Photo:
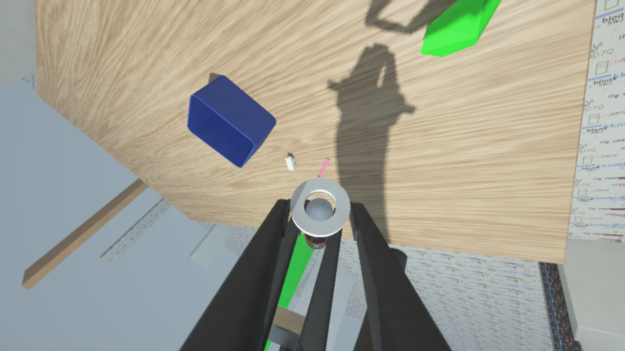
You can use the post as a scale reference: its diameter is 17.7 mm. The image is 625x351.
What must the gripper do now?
Shift the held part 3.2 mm away from the camera. Then guide it straight on.
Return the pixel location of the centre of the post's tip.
[319, 210]
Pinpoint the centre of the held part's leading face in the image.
[319, 207]
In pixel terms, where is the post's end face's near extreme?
[318, 223]
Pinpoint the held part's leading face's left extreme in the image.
[291, 204]
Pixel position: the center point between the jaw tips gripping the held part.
[320, 204]
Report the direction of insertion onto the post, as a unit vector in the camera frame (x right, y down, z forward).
[0.00, 0.43, 0.90]
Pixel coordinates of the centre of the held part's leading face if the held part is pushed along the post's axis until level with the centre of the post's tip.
[319, 215]
